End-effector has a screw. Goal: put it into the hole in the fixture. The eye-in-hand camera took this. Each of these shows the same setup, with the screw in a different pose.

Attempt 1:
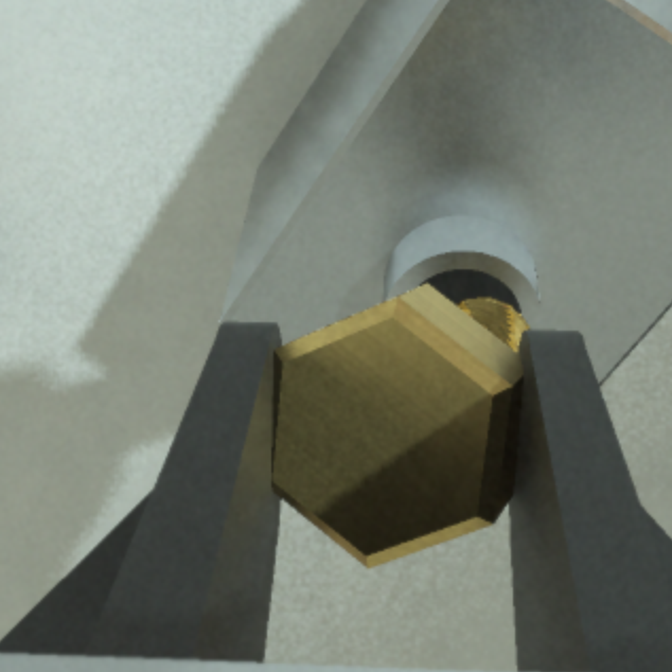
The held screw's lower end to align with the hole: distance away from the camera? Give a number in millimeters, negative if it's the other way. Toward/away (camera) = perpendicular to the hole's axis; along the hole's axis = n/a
0

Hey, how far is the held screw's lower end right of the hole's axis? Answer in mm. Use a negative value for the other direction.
+2

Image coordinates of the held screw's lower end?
[483, 353]

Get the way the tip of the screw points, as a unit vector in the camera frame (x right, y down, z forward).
[0.28, -0.20, 0.94]

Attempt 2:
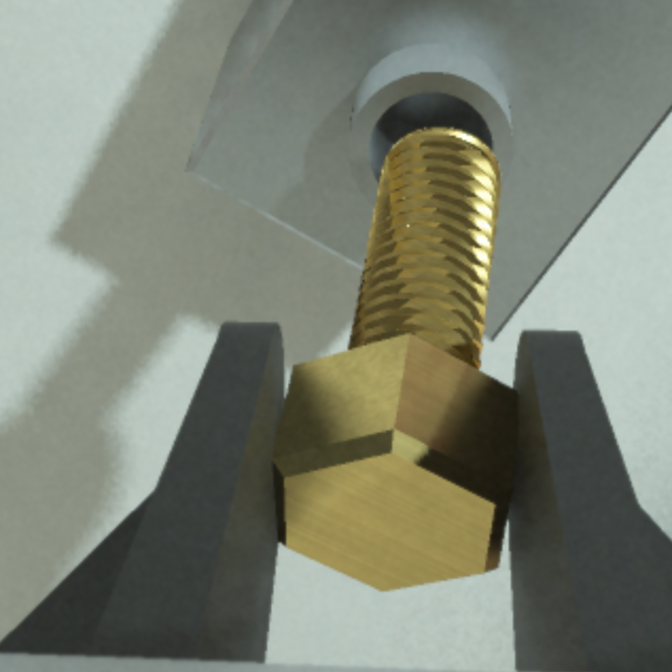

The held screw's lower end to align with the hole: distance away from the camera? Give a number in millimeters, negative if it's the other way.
+2

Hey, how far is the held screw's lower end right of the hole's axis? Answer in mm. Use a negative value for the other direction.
+1

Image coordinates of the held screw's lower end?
[442, 172]

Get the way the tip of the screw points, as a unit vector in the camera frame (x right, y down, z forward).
[0.15, -0.76, 0.63]

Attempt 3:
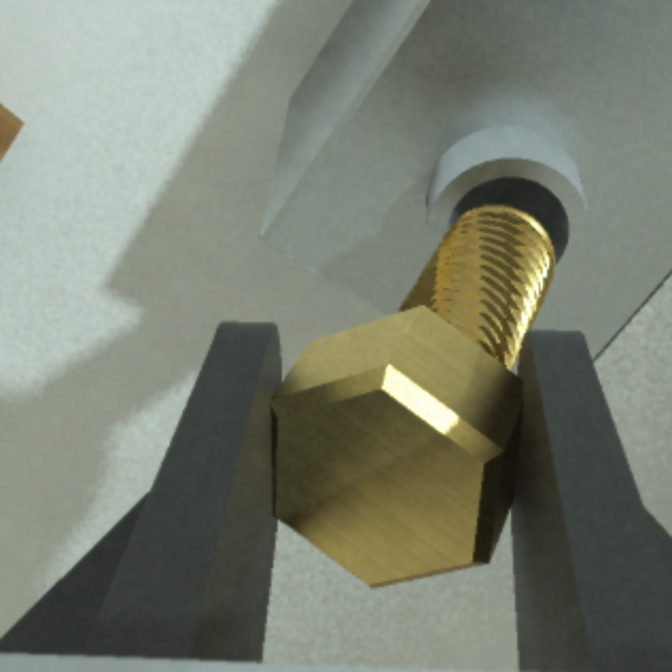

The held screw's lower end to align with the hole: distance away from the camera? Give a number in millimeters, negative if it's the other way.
+2

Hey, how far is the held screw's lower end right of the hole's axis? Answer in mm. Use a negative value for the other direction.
-1

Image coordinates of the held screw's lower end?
[499, 256]

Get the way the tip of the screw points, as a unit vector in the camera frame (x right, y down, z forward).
[0.31, -0.52, 0.80]

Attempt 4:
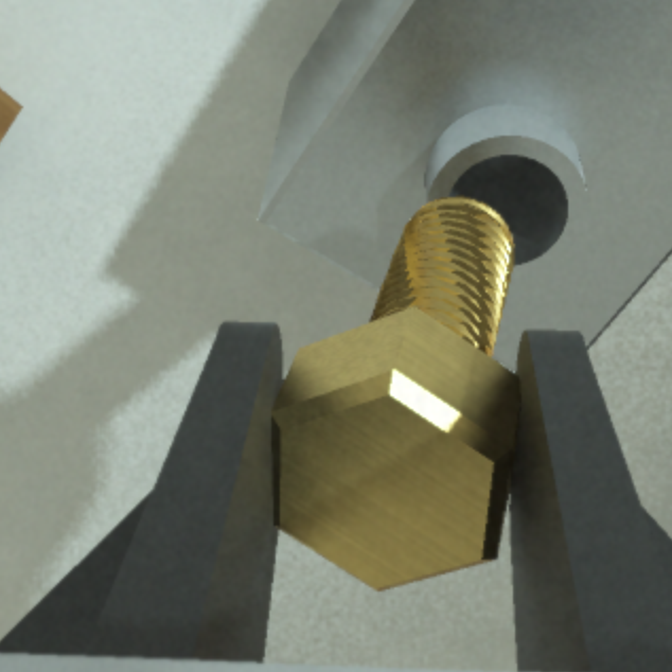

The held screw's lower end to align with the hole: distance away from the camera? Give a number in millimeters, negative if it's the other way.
+1

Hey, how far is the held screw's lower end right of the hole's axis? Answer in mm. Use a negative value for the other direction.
-4

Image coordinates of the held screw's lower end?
[458, 247]

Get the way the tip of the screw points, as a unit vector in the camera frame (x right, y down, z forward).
[0.20, -0.55, 0.81]

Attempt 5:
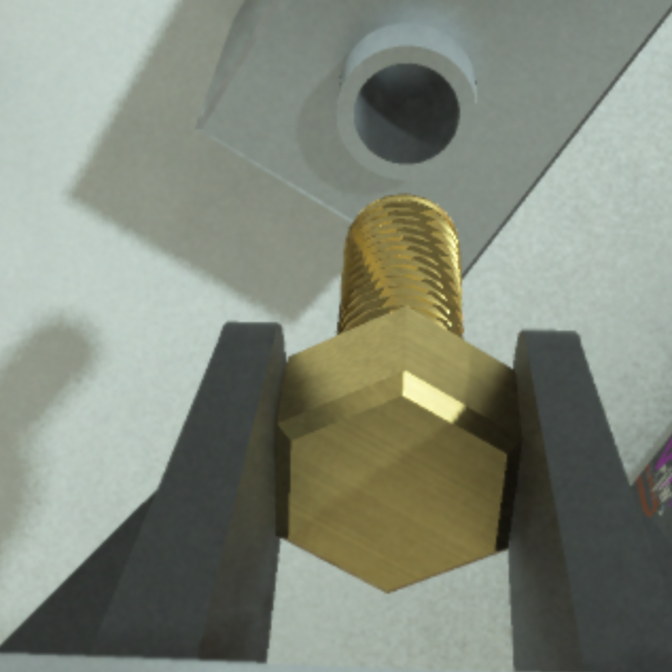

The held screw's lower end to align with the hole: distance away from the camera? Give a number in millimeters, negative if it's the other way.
0

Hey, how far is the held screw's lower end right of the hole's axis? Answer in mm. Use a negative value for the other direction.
0

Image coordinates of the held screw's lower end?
[402, 244]

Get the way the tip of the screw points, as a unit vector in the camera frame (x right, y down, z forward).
[0.05, -0.56, 0.83]

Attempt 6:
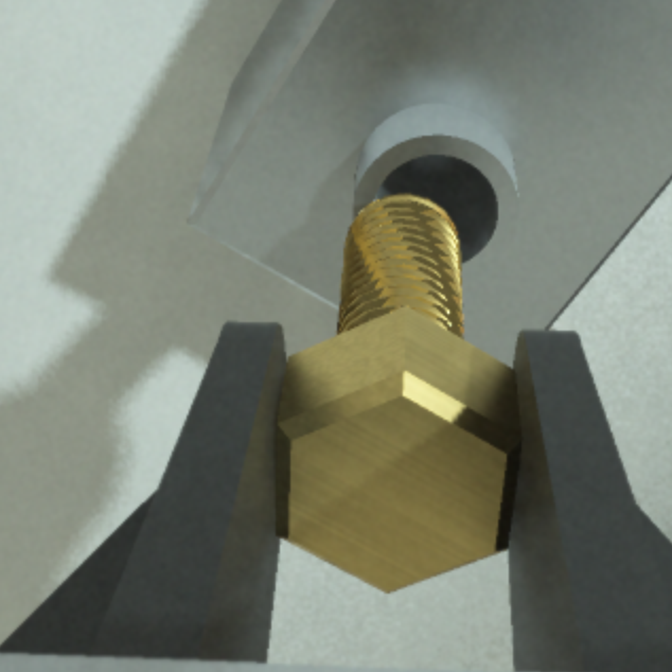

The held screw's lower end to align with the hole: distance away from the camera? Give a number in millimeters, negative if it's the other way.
-1

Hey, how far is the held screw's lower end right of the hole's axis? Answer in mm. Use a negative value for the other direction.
-3

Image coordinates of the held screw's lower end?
[402, 244]

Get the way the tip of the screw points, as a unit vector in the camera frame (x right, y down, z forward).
[0.05, -0.56, 0.83]

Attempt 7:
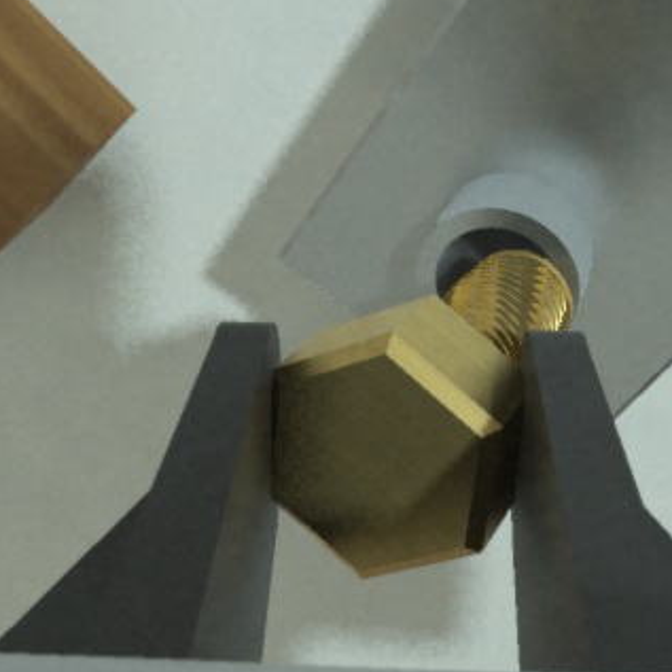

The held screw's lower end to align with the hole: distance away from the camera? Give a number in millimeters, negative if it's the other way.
0

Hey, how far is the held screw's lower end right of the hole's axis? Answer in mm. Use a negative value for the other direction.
+2

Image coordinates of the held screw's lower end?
[518, 303]

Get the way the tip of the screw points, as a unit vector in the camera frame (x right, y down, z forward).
[0.37, -0.36, 0.85]

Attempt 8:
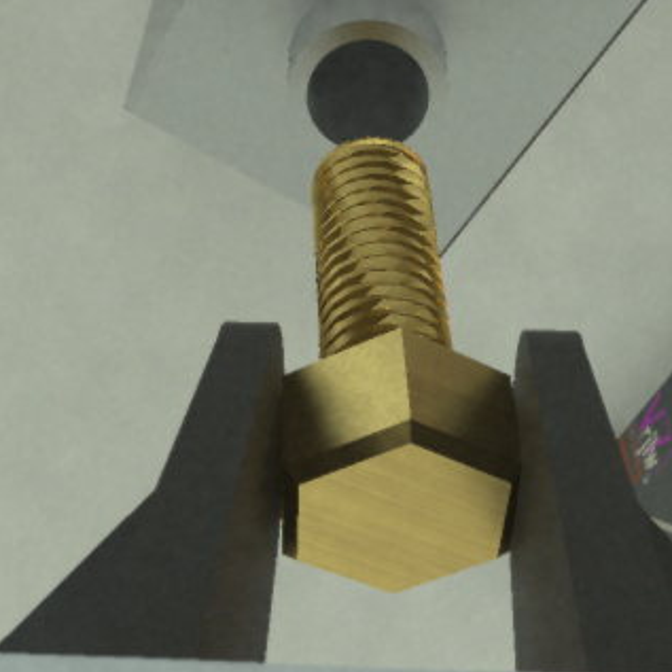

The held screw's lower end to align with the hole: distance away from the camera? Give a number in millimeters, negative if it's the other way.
-2

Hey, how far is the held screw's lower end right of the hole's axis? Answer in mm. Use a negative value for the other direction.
0

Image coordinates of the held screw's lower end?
[370, 182]

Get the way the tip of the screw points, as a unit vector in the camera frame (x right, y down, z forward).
[-0.04, -0.74, 0.68]
